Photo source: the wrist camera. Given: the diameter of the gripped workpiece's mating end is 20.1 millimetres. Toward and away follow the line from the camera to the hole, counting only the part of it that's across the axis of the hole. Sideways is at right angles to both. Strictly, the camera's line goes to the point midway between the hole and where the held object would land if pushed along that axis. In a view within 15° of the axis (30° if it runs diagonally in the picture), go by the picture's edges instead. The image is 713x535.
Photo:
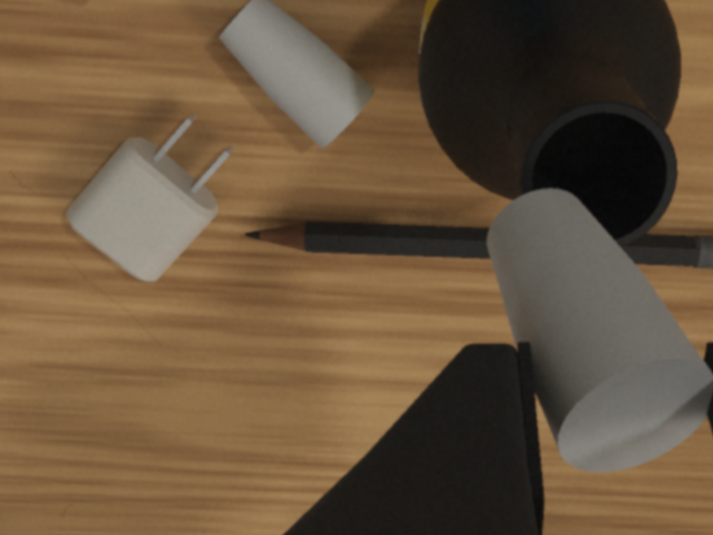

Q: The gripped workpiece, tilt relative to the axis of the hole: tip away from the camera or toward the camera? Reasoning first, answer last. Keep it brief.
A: If it were straight, the gripped workpiece would be seen about 22° from end-on
It's seen about 45° from end-on
Its rear end leans 45 - 22 = 23° away from the camera, so its tip points toward the camera
Answer: toward
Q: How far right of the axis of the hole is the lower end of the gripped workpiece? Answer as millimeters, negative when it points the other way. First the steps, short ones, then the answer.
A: Tip at (536, 230), hole at (599, 179)
Gap along the axis ≈ 6.5 mm
Pushed straight in, it lands at (532, 215)
Its miss has a component of 75.5 px left
Scale that way ≈ 6.51 px/mm
Offset = 75.5 / 6.51 = 11.6 mm
Answer: -11.6
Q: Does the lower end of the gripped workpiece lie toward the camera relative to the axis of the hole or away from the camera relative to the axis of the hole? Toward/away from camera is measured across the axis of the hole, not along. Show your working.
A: Tip at (536, 230), hole at (599, 179)
Gap along the axis ≈ 6.5 mm
Pushed straight in, it lands at (532, 215)
Its miss has a component of 10.0 px away from the camera
Scale that way ≈ 6.06 px/mm
Offset = 10.0 / 6.06 = 1.7 mm
Answer: away
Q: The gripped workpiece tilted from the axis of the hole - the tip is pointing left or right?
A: left
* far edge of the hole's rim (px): (619, 238)
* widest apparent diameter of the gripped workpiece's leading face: 104 px
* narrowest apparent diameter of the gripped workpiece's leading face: 72 px
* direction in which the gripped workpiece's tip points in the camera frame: [-0.29, -0.70, 0.66]
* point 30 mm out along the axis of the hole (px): (635, 254)
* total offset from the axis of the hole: 11.7 mm
